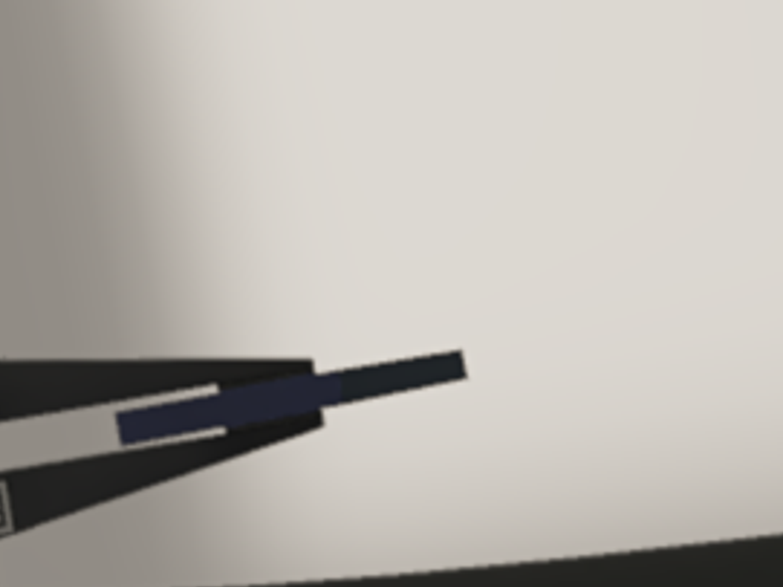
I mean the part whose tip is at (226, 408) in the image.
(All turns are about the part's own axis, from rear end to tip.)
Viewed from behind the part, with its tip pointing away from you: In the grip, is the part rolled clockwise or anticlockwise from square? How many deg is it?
clockwise, 1°
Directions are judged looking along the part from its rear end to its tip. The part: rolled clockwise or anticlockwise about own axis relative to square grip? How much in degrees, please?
clockwise, 1°
